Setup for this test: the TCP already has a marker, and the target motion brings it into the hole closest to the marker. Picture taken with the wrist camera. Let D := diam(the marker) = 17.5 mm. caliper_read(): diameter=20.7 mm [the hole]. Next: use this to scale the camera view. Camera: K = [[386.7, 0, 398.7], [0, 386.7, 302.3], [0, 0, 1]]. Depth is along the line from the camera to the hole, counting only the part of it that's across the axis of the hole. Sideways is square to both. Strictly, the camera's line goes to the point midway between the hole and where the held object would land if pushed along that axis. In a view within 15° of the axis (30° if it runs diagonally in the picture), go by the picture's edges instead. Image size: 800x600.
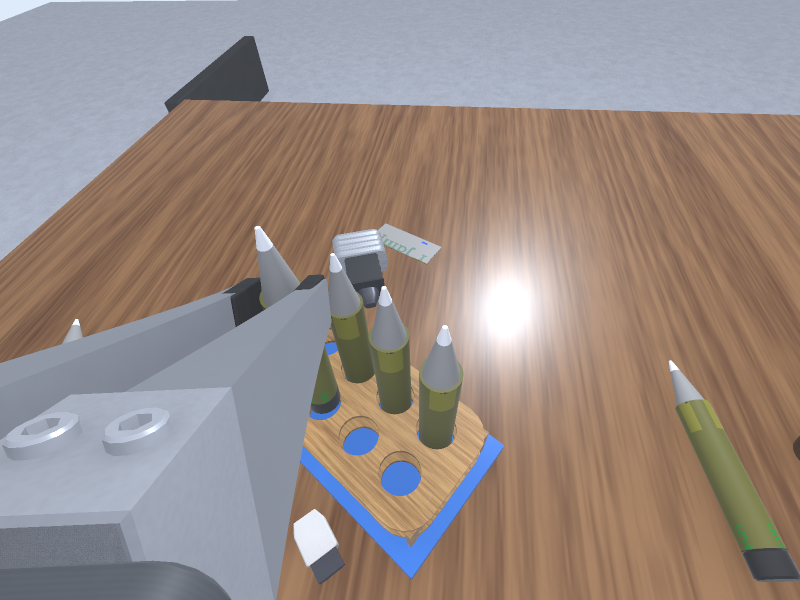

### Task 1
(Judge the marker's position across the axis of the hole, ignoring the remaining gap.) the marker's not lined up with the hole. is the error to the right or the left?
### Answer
to the right

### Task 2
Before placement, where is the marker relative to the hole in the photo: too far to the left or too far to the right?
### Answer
It's too far to the right.
